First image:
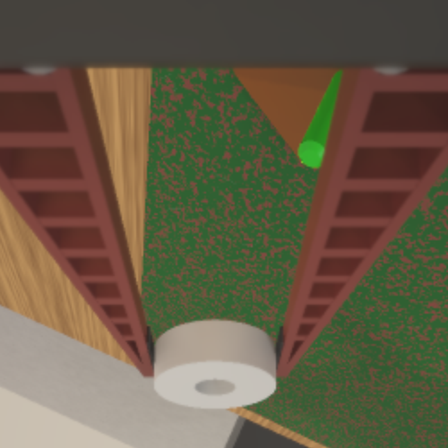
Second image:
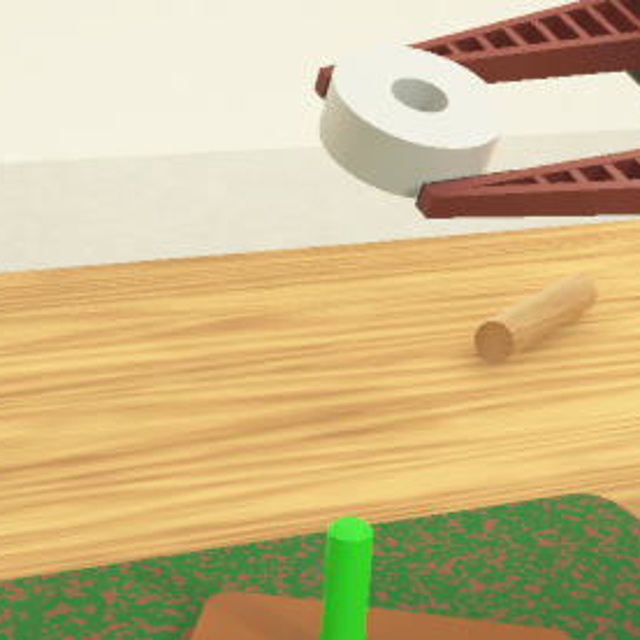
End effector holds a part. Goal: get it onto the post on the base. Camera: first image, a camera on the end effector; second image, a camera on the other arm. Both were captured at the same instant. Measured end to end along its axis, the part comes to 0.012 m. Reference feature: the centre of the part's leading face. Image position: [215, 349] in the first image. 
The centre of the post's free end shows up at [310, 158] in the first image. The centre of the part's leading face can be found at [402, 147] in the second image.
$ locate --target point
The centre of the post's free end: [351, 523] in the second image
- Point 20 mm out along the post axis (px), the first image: [289, 202]
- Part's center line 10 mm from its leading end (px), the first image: [215, 380]
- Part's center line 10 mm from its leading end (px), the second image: [416, 104]
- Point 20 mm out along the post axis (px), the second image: [357, 442]
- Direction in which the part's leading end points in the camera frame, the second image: [-0.22, 0.65, 0.73]
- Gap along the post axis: 83.6 mm
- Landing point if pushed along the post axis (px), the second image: [372, 517]
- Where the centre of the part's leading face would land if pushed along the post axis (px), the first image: [313, 143]
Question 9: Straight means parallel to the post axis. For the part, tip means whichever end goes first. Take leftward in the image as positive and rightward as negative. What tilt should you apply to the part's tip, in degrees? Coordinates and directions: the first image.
-23.2°
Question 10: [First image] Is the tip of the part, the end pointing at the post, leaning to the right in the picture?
No
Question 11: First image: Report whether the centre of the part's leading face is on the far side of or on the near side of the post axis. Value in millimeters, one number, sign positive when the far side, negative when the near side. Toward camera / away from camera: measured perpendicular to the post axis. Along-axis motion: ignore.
-5.8
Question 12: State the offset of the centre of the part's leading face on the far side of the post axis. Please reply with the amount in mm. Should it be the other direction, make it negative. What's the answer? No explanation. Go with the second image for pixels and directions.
3.7
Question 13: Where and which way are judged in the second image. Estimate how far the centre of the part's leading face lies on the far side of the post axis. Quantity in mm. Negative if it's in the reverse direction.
3.7
